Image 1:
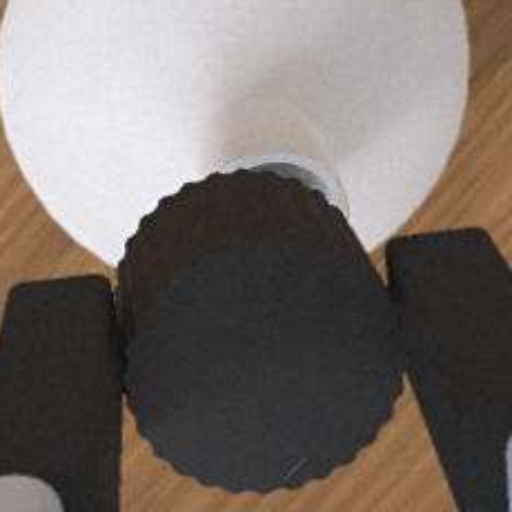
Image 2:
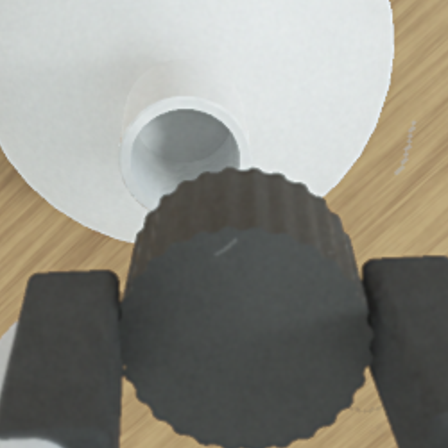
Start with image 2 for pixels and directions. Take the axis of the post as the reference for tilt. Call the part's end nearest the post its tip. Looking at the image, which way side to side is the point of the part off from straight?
Right
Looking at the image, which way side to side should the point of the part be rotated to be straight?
Left
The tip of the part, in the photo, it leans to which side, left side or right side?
right
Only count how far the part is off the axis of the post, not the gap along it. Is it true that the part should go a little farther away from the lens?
No
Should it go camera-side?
Yes.
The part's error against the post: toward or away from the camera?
Away
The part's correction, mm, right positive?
-5 mm
